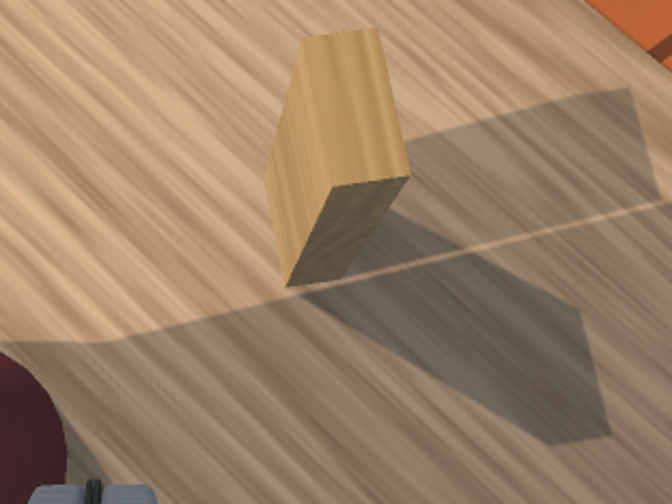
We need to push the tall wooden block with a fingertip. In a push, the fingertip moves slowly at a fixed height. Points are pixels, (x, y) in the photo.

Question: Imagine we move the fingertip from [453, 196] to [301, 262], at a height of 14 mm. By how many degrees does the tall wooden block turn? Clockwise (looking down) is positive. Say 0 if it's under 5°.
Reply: 55
